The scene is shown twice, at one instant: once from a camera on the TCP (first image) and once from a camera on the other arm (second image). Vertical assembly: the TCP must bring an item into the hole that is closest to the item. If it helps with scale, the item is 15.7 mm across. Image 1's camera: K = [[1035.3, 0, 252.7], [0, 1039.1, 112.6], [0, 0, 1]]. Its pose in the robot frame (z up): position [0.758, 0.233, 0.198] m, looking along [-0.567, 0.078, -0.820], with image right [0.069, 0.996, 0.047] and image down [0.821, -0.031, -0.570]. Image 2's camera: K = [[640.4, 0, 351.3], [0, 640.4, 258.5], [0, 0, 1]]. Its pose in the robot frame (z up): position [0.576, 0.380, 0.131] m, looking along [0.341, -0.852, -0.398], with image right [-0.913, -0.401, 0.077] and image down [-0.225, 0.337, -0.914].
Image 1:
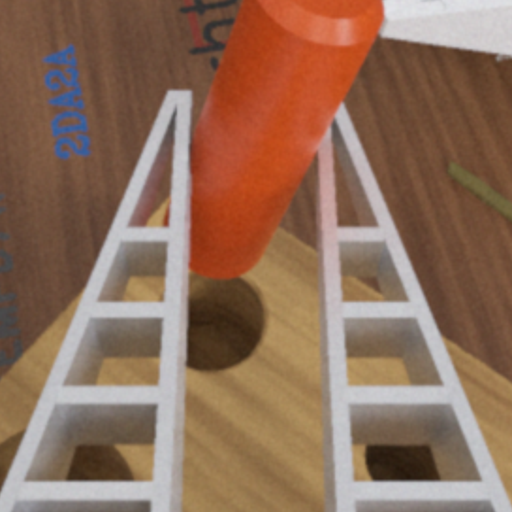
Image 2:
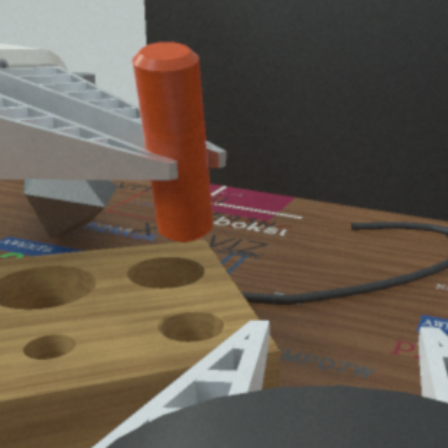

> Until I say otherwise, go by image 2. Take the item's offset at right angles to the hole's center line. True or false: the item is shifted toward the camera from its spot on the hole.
False
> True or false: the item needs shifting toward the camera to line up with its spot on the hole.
True
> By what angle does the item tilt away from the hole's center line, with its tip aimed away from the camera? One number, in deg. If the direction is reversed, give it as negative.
13
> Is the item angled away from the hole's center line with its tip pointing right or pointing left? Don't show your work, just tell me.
Right
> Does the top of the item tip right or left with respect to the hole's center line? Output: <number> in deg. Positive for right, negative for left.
-4
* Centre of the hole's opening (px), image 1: [209, 316]
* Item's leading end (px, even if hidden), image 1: [211, 239]
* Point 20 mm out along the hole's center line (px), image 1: [211, 264]
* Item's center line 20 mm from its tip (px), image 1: [246, 159]
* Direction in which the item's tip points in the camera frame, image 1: [-0.27, 0.63, 0.73]
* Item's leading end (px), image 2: [186, 230]
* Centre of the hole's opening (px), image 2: [192, 324]
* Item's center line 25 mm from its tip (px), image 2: [177, 154]
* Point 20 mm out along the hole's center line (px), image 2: [190, 266]
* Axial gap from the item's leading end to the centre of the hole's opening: 30.9 mm
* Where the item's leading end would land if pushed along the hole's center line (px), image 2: [189, 323]
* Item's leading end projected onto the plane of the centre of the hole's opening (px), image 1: [209, 323]
